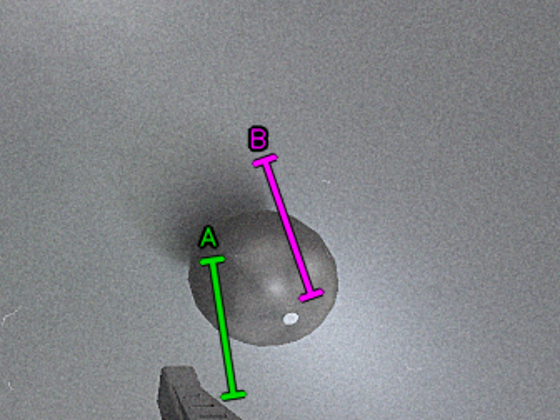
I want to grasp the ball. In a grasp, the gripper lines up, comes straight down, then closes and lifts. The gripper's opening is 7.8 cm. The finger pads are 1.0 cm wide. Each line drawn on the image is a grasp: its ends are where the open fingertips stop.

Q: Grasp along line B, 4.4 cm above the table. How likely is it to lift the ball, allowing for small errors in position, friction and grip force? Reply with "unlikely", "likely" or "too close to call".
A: unlikely
